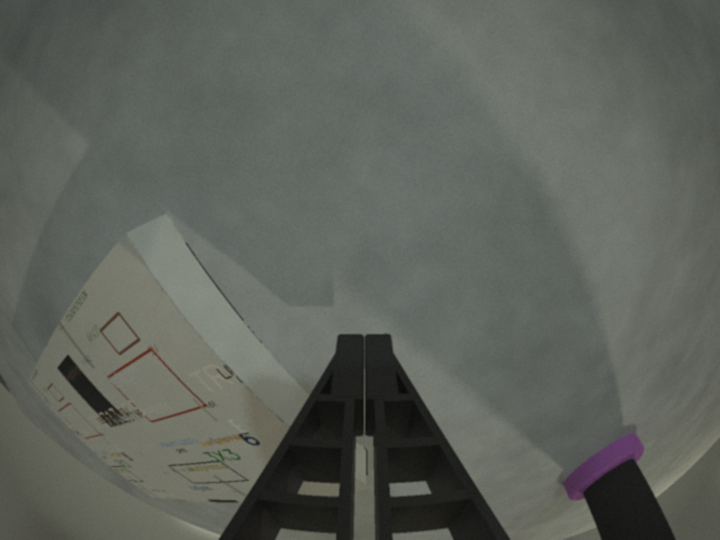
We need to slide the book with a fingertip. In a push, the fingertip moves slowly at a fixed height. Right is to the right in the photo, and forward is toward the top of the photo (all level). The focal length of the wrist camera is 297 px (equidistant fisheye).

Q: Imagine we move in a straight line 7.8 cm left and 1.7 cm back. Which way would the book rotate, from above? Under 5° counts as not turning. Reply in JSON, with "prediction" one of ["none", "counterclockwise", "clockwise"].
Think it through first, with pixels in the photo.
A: The push goes from (364, 354) to (177, 373).
In the photo, it goes mostly left.
The center of mass is at (145, 425).
The push's line passes above the center of mass.
Pushing left, above the center of mass, turns it counterclockwise.
Answer: {"prediction": "counterclockwise"}
